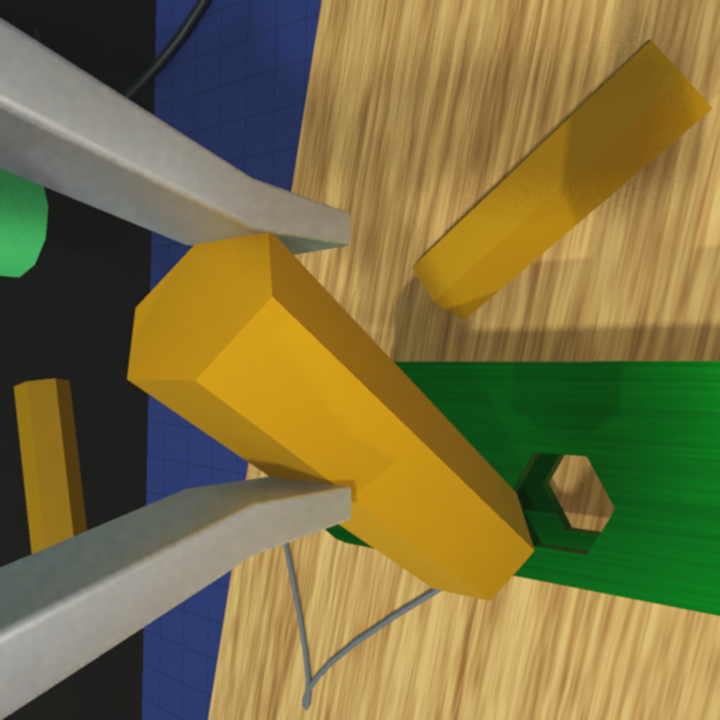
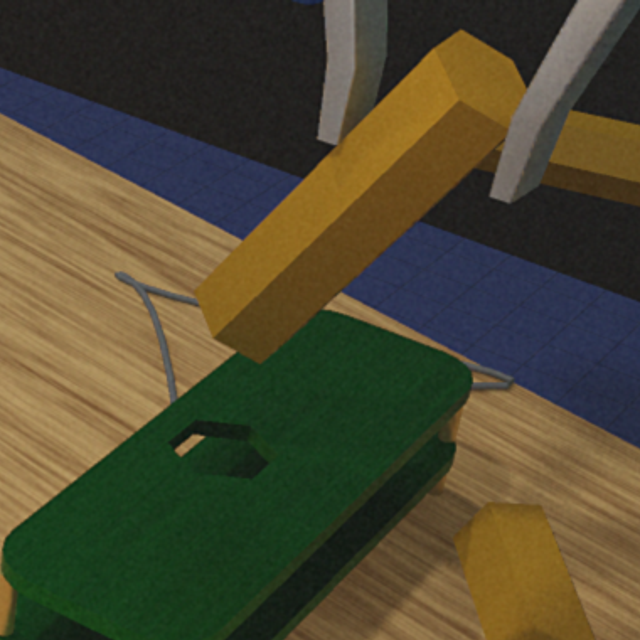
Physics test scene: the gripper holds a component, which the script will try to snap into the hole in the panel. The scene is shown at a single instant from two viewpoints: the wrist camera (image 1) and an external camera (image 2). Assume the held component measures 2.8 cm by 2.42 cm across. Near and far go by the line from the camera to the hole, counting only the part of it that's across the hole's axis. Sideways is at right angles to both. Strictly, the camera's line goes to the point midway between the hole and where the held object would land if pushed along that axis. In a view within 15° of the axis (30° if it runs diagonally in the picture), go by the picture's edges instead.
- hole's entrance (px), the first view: (559, 502)
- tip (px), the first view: (475, 540)
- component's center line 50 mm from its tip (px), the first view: (356, 439)
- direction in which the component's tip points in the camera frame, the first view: [0.52, 0.52, 0.67]
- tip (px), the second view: (240, 316)
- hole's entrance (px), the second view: (223, 448)
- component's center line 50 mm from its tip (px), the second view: (366, 194)
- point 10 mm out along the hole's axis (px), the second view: (228, 415)
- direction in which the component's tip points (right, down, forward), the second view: [-0.46, 0.51, 0.73]
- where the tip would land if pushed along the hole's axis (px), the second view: (220, 435)
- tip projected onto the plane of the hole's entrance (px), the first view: (540, 514)
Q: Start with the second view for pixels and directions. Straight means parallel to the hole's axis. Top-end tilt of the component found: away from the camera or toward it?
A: The top end is tilted 14° toward the camera.
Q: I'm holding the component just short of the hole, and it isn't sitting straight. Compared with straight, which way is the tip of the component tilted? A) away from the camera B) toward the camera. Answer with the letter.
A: A
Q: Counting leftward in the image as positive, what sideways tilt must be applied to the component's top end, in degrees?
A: 28°
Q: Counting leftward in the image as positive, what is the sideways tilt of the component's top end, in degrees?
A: -28°
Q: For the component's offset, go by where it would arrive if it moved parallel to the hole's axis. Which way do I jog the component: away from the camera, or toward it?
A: toward
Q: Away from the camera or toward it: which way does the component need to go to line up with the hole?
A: toward
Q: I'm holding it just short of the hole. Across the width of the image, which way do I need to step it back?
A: To the right.
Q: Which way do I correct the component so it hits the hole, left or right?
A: right
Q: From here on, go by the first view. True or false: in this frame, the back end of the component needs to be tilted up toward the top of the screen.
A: False
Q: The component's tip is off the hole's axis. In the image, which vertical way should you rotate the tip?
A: Up
